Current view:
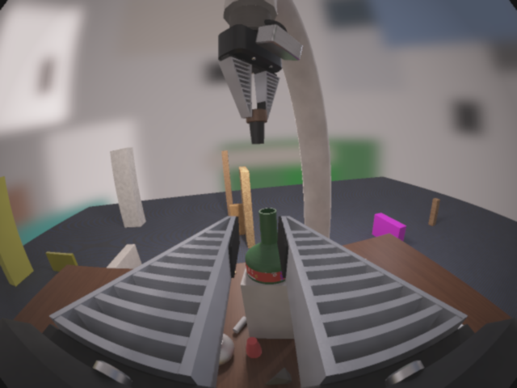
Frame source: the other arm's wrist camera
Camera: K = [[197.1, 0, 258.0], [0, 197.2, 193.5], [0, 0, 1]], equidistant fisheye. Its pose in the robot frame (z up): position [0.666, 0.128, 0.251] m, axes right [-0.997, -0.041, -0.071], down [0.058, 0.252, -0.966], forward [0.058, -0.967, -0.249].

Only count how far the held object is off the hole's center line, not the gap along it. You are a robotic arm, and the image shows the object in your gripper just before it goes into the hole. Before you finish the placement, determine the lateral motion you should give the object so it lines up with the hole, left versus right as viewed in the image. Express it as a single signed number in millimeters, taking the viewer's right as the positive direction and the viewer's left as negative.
+6 mm

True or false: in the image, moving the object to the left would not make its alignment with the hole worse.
False

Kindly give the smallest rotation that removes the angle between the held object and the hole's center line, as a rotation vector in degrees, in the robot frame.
[-2, 1, 0]

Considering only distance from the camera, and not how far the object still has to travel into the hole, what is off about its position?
It is too far from the camera

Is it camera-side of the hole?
No.

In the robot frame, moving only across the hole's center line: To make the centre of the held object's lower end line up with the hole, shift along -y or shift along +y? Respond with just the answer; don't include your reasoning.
+y

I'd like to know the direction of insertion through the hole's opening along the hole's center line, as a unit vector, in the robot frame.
[0.00, 0.00, -1.00]

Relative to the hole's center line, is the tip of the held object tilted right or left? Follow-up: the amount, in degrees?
1° left
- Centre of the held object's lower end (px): (257, 144)
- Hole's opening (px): (267, 210)
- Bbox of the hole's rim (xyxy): [259, 208, 275, 213]
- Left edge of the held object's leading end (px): (251, 144)
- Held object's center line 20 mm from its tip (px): (257, 127)
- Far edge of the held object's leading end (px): (258, 144)
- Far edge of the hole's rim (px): (267, 208)
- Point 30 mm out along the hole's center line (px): (266, 186)
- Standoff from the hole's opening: 81 mm
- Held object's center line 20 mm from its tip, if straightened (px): (256, 127)
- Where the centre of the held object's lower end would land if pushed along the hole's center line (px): (262, 207)
